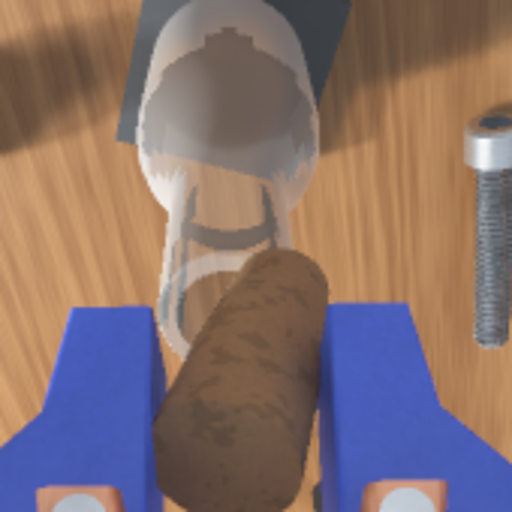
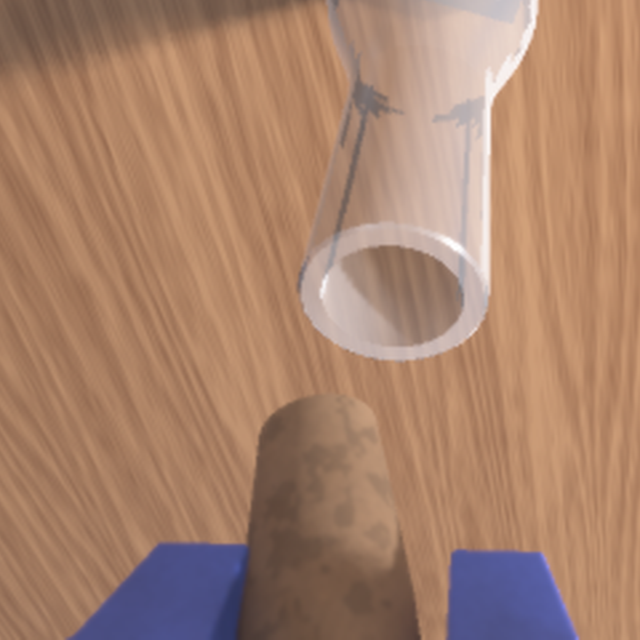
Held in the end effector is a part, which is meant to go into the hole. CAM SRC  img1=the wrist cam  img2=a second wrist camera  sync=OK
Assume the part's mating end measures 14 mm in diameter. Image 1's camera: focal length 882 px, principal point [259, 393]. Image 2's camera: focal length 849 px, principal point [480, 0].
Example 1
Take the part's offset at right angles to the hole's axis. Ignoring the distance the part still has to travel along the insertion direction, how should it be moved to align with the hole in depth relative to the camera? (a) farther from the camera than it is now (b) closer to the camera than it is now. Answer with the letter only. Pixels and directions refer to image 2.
b
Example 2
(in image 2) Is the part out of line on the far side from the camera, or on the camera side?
On the far side from the camera, 10.0 mm.
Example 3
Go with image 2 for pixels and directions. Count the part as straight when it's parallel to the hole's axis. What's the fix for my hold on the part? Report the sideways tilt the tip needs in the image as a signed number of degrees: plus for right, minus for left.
13°
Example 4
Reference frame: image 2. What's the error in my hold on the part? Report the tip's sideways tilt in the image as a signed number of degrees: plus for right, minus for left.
-13°
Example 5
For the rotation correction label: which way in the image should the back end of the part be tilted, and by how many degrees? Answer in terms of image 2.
Left, 13°
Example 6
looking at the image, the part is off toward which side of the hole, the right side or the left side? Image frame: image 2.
the left side
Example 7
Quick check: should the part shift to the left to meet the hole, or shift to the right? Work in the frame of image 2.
It should shift to the right.
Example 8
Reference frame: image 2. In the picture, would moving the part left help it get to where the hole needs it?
No
